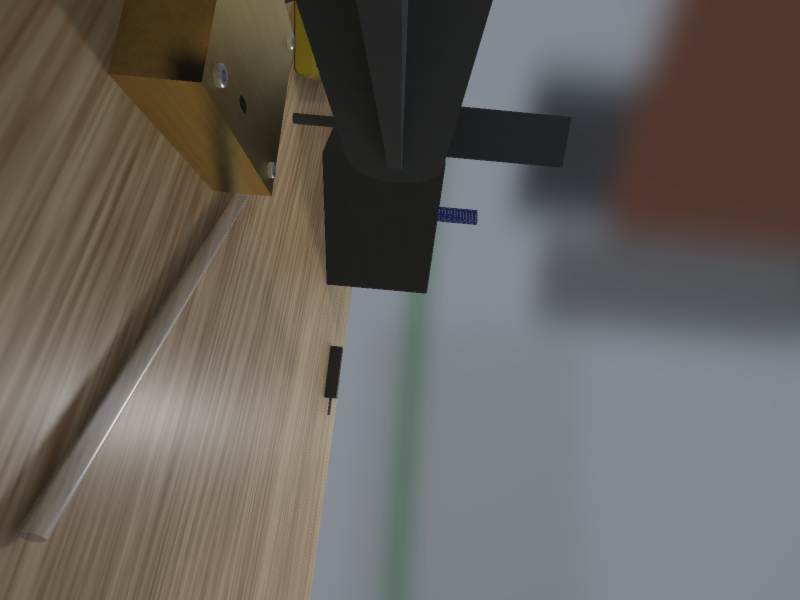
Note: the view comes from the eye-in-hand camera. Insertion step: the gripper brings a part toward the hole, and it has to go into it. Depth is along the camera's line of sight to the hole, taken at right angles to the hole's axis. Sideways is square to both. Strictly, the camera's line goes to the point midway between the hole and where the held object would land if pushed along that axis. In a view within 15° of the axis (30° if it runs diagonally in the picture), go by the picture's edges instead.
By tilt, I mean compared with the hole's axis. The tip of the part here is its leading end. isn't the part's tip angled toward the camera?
yes

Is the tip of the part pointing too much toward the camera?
Yes

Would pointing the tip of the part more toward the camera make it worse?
Yes

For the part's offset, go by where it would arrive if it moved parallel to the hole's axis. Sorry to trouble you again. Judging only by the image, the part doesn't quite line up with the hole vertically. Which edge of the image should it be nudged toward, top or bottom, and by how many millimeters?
Top, 2.0 mm

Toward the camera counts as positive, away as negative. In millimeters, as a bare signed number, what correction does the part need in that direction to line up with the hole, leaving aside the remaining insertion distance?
-1.3

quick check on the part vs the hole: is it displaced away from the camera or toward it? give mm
toward the camera, 1.3 mm

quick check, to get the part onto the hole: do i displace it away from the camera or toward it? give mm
away from the camera, 1.3 mm
